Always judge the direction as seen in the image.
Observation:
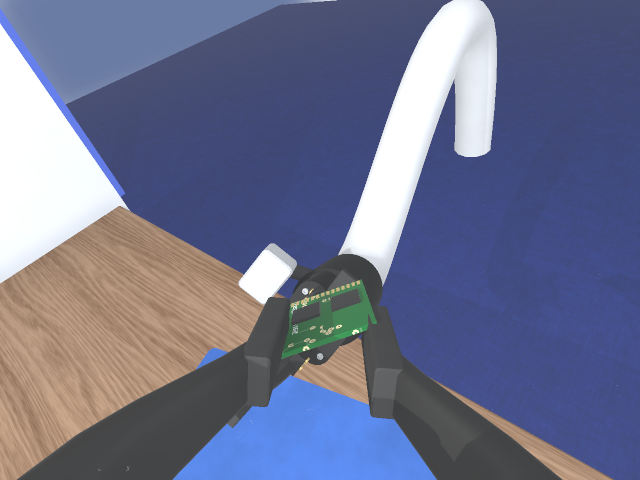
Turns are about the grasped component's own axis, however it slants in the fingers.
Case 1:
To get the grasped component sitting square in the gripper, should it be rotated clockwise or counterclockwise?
clockwise

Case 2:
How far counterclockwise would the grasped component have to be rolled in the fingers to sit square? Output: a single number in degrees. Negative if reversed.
-24
